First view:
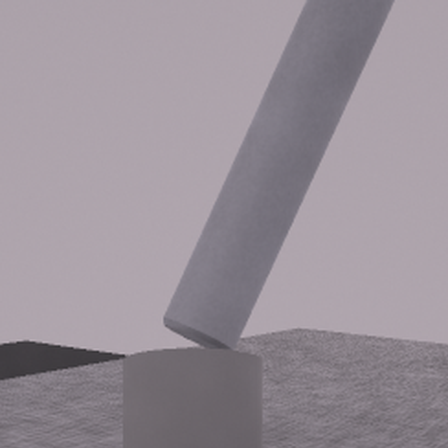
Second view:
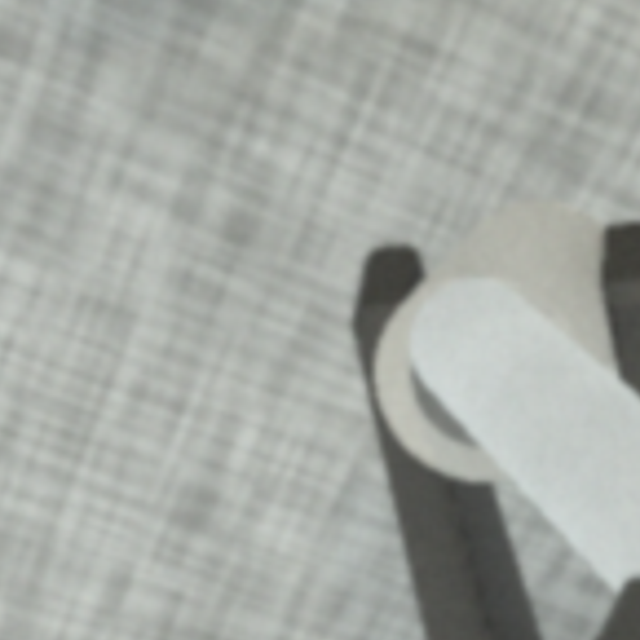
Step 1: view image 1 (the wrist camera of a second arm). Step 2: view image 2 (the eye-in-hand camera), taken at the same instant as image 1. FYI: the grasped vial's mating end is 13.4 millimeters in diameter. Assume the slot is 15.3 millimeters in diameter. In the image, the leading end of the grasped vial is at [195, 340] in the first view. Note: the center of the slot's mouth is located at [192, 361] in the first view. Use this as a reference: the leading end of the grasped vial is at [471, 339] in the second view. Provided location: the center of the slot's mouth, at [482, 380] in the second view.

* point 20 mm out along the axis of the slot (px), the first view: [192, 240]
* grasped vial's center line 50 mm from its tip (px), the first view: [321, 64]
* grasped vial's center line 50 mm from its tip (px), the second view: [632, 493]
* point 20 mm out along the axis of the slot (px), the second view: [448, 430]
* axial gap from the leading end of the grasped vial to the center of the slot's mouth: 4.6 mm
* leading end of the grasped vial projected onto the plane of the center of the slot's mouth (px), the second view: [478, 329]
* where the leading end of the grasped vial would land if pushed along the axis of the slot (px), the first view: [195, 367]

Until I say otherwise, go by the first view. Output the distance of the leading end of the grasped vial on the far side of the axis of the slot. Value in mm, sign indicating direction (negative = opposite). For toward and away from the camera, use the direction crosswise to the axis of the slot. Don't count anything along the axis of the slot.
+5.6

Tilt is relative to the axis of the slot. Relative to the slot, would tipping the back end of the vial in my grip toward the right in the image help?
No

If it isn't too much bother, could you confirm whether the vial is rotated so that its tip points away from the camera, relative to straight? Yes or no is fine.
Yes

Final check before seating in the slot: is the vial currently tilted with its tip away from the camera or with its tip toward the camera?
It is tilted with its tip 6° away from the camera.

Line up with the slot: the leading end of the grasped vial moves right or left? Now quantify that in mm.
left, 0.5 mm

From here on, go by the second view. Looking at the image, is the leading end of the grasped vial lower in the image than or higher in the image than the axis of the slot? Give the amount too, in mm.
higher, 5.7 mm

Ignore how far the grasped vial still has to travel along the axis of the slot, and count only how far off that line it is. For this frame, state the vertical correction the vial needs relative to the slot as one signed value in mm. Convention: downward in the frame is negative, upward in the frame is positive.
-5.7 mm

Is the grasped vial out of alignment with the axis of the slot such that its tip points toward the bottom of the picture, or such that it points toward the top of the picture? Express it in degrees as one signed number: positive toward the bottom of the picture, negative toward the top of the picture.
-3

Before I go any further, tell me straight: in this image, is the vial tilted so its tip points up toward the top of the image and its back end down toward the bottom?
Yes
